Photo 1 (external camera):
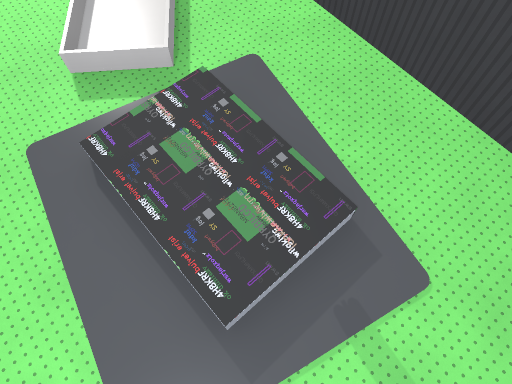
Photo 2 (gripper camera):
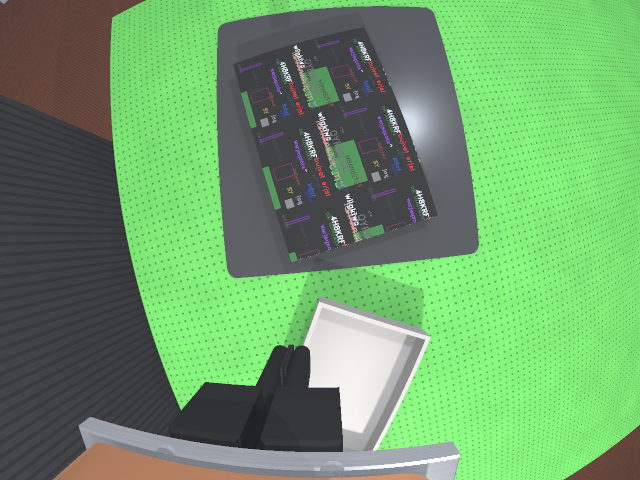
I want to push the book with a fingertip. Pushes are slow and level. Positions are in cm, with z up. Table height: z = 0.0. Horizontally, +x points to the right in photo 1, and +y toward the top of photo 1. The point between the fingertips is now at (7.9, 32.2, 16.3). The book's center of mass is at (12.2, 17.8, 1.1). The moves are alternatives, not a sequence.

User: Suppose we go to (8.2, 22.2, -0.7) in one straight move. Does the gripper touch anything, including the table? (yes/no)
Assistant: yes

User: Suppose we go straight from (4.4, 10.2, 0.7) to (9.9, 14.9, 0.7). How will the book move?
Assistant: It slides along with almost no turn.

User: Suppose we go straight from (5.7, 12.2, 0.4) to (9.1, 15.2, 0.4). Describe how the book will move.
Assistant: It slides along with almost no turn.

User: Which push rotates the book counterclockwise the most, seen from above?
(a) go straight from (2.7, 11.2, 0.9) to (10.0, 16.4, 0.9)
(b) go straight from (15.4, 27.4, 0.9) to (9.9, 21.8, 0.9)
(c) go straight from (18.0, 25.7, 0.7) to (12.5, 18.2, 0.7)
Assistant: (b)

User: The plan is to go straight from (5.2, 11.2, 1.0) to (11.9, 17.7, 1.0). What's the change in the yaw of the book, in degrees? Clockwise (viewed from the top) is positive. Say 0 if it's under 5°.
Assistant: 0

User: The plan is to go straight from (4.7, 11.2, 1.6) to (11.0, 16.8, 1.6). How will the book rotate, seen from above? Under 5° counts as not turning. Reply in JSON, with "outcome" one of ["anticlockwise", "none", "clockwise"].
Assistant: {"outcome": "none"}

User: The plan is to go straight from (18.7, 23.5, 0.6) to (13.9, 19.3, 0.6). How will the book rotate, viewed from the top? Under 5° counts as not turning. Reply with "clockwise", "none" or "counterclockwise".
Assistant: none
